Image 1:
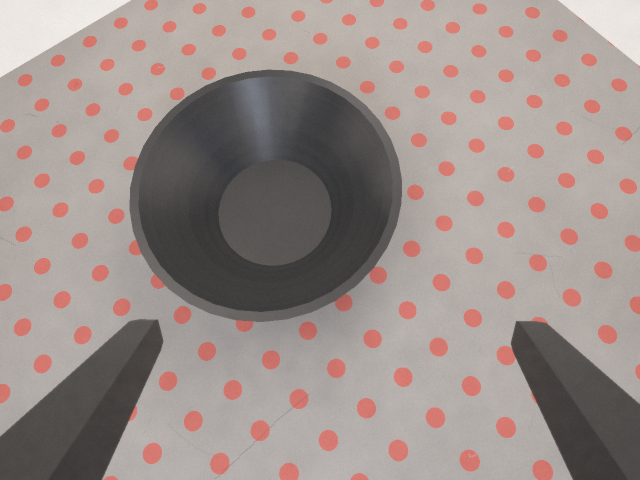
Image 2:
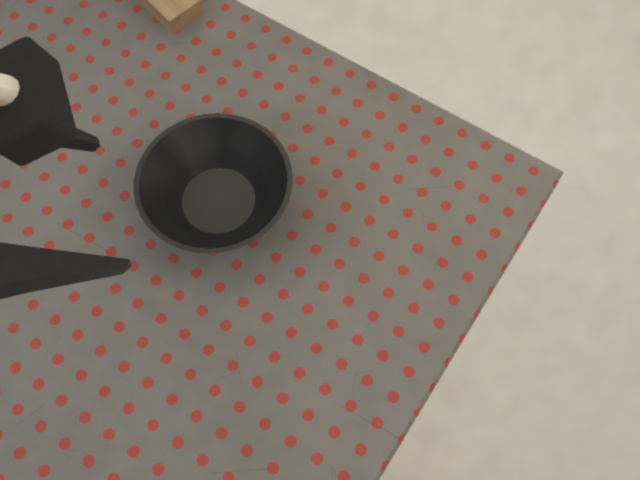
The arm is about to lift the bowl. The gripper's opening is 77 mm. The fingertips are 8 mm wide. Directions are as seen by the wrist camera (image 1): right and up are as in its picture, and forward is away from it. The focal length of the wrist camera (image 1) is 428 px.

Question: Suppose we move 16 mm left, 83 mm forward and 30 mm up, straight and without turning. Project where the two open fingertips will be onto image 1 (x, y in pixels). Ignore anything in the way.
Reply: (197, 216) and (382, 216)

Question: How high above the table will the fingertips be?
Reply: 16 mm

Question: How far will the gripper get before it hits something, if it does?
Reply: About 77 mm
